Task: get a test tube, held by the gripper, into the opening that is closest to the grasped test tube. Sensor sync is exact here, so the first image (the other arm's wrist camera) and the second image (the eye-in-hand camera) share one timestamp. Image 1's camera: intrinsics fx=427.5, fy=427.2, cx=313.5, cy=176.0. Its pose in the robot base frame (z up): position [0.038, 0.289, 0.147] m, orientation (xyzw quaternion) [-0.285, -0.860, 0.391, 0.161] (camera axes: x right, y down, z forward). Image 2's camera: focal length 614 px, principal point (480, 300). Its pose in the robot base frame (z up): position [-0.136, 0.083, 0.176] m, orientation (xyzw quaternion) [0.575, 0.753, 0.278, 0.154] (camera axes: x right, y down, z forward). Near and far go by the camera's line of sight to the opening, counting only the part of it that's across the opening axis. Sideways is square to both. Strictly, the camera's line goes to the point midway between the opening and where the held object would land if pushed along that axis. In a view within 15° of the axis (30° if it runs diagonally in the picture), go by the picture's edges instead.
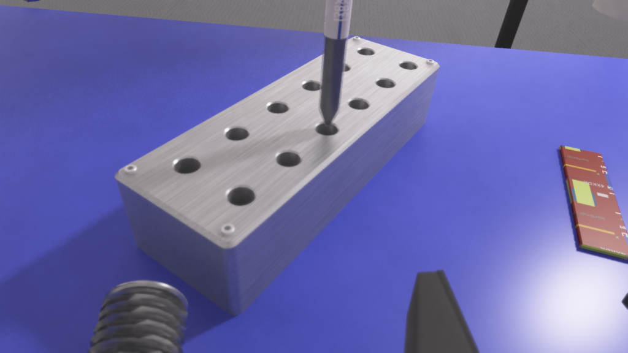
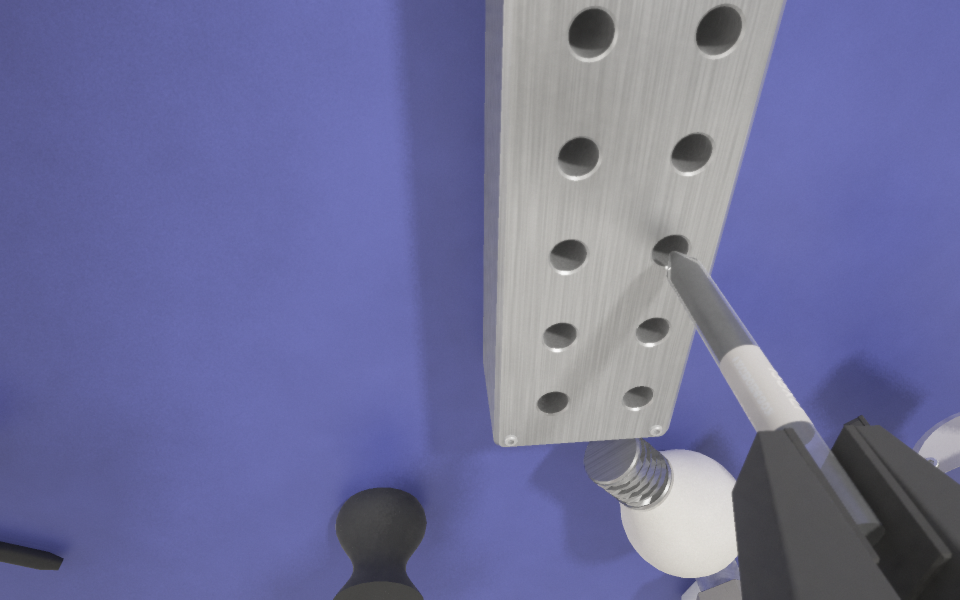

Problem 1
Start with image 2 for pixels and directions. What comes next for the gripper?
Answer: It's lined up and straight, so slide it straight in.
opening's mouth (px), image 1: (326, 128)
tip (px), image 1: (327, 125)
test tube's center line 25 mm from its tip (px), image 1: (332, 74)
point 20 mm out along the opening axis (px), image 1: (330, 88)
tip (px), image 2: (673, 254)
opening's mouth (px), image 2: (671, 252)
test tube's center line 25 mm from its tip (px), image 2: (710, 312)
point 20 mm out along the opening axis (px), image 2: (698, 296)
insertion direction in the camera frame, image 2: [-0.09, -0.60, 0.80]
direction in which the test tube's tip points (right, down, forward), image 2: [-0.10, -0.61, 0.79]
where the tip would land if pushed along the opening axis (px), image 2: (671, 251)
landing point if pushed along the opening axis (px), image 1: (327, 128)

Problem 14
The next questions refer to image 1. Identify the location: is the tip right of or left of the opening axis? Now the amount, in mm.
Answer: 0.2 mm right
